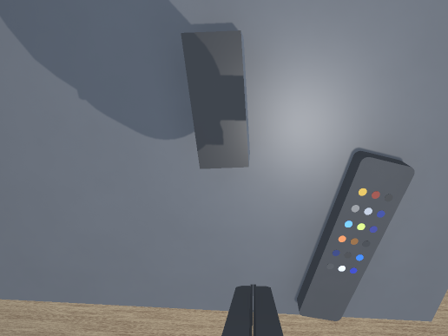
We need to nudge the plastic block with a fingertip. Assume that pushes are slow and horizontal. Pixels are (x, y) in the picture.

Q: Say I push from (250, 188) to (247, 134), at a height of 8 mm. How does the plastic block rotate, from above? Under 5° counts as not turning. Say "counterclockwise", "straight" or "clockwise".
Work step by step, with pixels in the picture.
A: In the picture, it goes mostly up.
The center of mass is at (221, 103).
The push's line passes right of the center of mass.
Pushing up, right of the center of mass, turns it counterclockwise.
Answer: counterclockwise
